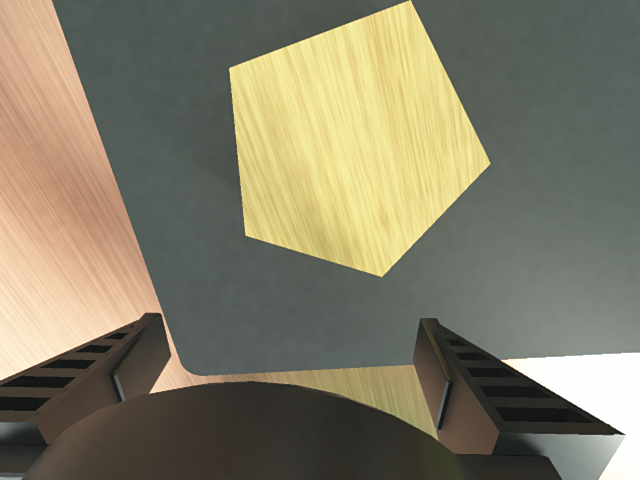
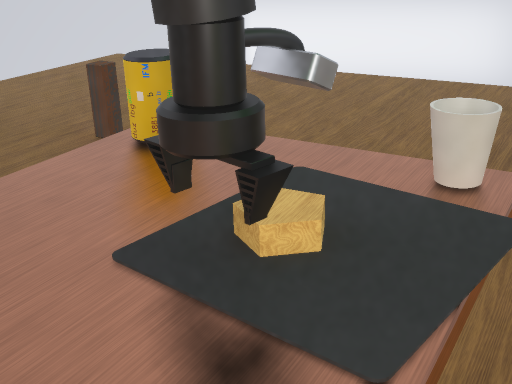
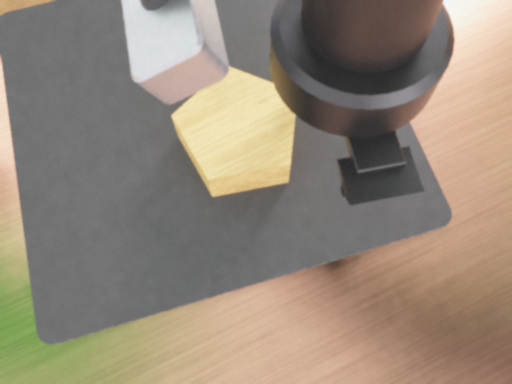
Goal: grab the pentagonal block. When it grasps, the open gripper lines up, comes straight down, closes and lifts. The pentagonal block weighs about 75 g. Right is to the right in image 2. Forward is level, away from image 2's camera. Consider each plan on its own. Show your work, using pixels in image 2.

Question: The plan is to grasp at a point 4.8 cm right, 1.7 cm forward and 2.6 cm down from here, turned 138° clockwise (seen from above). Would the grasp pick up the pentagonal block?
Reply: Open fingertips: (226, 222) and (326, 223)
Their height above the table: 1.6 cm
Way in: clear.
The fingers overlap it by 1.2 cm from their tips.
Width at the pads: 7.4 cm
Once gripped, the pads press on it about 20° from head-on.
Weight: about 75 g
Center of mass: (282, 220), 0.9 cm horizontally from the middle of where it's gripped
The pads can hold that.
Answer: Yes

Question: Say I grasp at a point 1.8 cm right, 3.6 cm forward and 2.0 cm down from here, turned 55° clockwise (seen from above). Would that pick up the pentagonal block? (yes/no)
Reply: Open fingertips: (229, 229) and (249, 189)
Their height above the table: 2.3 cm
Way in: clear.
The fingers overlap it by 0.6 cm from their tips.
They meet a corner or a slope.
That's too steep for friction to hold.
Answer: no

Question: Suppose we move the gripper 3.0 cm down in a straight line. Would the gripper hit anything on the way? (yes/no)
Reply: Path of the gripper's tip: (216, 204) to (218, 237)
Height above the table: 4.3 cm to 1.3 cm
Nothing is in the way.
Answer: no
